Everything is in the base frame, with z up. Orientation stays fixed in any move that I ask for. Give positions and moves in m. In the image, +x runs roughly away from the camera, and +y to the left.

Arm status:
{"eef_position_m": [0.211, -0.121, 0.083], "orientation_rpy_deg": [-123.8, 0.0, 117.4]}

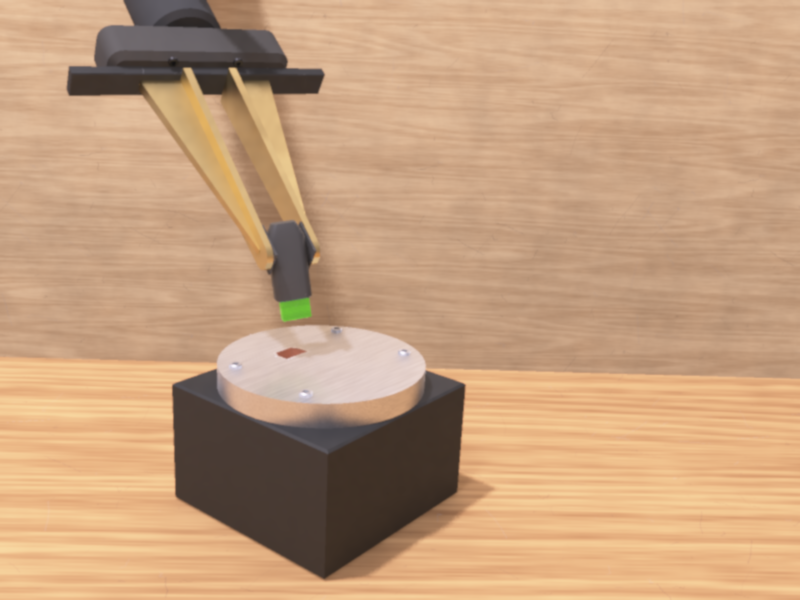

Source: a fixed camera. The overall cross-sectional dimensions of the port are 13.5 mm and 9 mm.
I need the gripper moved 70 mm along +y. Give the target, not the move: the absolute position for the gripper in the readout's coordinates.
[0.211, -0.051, 0.083]
